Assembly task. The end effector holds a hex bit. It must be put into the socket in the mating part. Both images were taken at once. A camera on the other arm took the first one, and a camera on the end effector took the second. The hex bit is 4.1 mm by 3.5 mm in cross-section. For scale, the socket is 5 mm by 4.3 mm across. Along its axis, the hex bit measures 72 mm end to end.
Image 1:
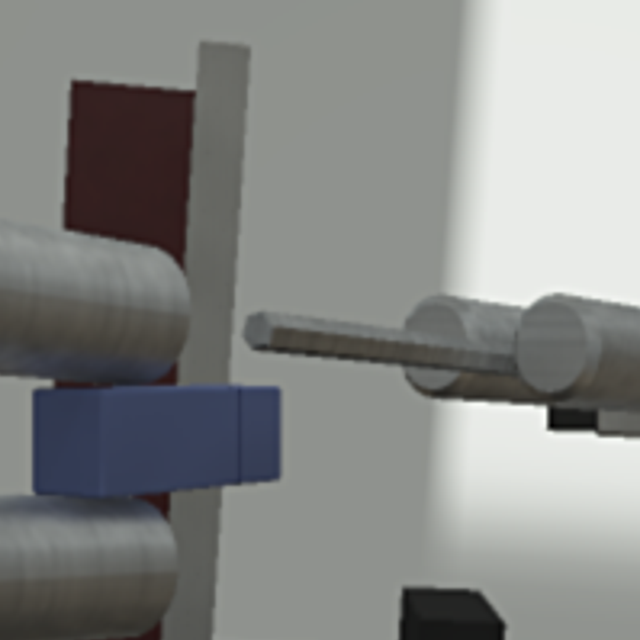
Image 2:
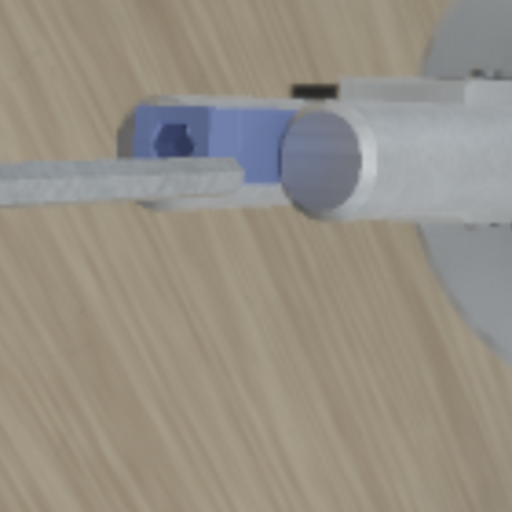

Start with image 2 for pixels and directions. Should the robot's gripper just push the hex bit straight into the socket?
No. Tilt the hex bit's tail end 3° toward the viewer, pivoting on its tip. Twist it 17° clockwise, as seen from its tail end. Shift the hex bit 3.2 mm toward the top of the picture and 9.5 mm away from the viewer. Then slide it straight in.
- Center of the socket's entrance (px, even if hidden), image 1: (246, 432)
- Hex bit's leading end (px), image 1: (256, 330)
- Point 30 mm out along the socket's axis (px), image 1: (417, 422)
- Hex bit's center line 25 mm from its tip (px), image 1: (395, 347)
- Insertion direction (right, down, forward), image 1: [-0.49, 0.03, -0.87]
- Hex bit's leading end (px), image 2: (229, 176)
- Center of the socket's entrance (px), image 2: (171, 145)
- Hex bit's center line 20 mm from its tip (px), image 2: (108, 181)
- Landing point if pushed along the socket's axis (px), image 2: (253, 175)
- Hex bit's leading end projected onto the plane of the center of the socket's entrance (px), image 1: (224, 329)
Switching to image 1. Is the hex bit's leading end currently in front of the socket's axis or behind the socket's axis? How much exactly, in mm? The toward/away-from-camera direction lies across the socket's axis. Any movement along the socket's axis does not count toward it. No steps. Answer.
Behind, 2.4 mm
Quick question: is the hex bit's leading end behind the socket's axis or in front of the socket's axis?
Behind
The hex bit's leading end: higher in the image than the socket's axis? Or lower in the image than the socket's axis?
Higher
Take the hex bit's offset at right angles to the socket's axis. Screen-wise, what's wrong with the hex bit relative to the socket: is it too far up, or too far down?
It's too far up on the screen.
